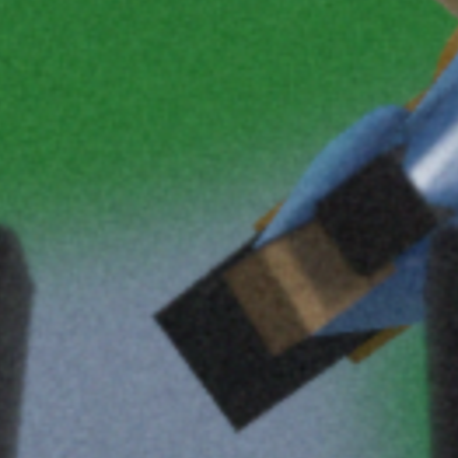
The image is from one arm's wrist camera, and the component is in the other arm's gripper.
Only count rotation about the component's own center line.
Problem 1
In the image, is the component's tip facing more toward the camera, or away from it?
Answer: Toward
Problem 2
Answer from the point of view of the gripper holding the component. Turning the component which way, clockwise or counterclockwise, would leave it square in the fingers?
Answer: Clockwise
